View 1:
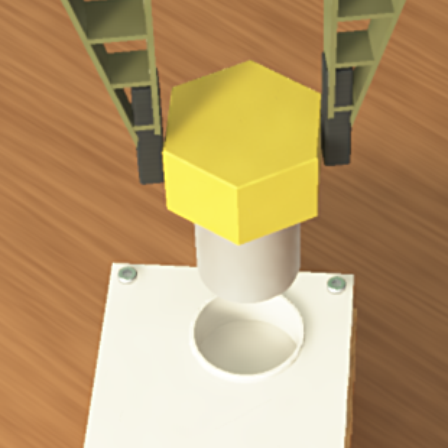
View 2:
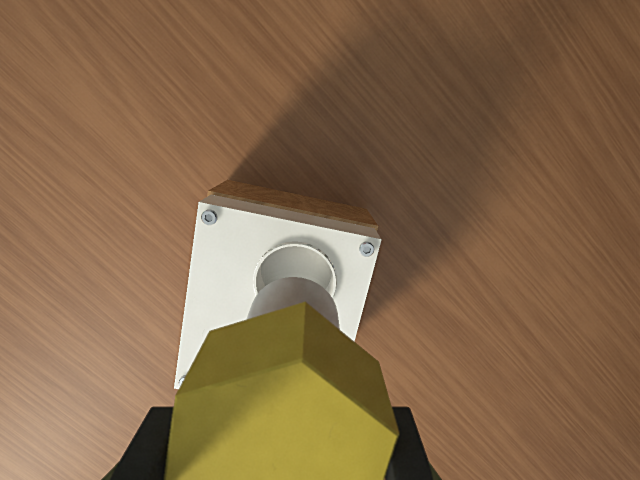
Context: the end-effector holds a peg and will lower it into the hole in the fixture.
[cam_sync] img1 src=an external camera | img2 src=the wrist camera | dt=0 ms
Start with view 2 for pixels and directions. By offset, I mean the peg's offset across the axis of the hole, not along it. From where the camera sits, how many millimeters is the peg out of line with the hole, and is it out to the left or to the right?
1 mm, to the right
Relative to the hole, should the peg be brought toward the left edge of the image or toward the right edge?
It should be brought toward the left edge.
